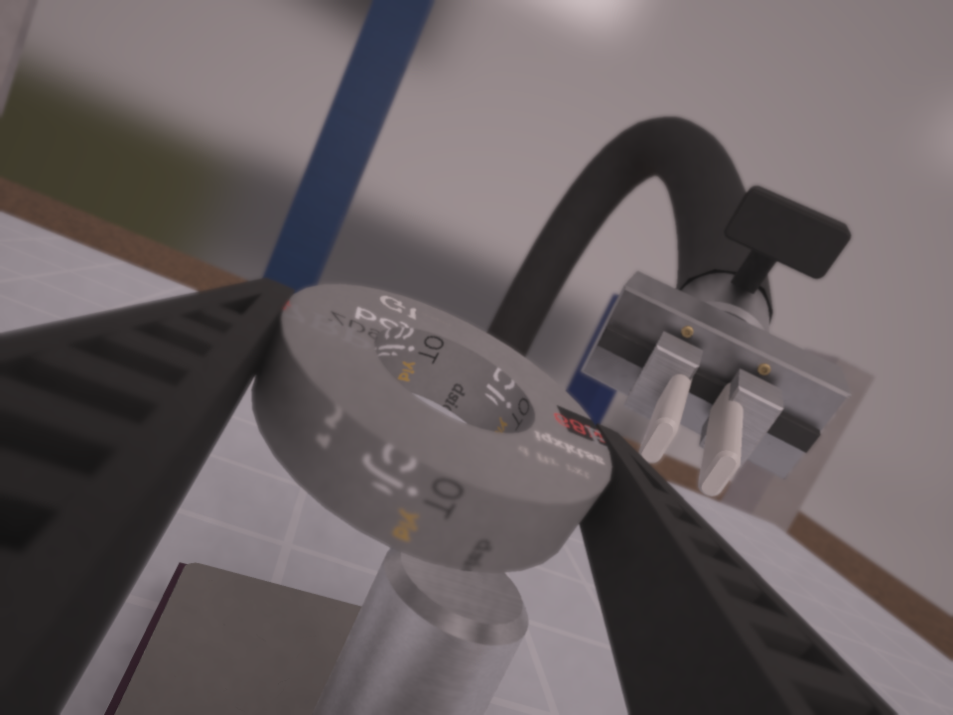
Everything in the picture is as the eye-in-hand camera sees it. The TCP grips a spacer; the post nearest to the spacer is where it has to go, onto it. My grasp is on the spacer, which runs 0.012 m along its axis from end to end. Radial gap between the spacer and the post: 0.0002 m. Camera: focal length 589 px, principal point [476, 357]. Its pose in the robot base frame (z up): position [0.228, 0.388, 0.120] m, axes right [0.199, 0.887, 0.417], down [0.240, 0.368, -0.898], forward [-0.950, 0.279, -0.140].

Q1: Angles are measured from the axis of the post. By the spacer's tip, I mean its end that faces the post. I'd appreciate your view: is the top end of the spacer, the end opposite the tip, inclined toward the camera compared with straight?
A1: Yes
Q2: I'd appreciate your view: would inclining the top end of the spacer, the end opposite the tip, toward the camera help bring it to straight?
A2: No
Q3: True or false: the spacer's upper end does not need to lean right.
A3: true
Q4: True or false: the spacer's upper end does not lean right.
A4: false
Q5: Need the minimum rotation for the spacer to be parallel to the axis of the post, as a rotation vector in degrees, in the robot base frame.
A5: [1, -12, 0]
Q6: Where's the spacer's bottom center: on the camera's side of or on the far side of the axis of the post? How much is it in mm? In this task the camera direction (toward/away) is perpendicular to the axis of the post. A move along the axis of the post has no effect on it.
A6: camera's side, 4 mm
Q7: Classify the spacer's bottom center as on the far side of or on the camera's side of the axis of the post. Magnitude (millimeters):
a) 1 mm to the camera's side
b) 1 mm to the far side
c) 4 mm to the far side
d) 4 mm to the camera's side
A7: d
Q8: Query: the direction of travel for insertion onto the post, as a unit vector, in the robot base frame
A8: [0.00, 0.00, -1.00]
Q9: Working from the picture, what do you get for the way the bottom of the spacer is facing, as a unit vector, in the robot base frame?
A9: [-0.22, -0.01, -0.98]
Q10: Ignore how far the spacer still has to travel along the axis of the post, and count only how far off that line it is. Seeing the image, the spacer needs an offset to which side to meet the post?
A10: The right
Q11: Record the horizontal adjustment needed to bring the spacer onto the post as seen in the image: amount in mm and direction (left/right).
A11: 15 mm right
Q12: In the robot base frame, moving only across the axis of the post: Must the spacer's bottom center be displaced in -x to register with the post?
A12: no
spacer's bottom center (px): [422, 437]
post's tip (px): [462, 576]
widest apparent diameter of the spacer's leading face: 350 px
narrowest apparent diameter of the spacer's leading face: 178 px
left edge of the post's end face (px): [402, 547]
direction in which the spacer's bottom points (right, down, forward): [-0.46, 0.82, 0.34]
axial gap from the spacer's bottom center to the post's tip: 19 mm
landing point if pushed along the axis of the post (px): [373, 546]
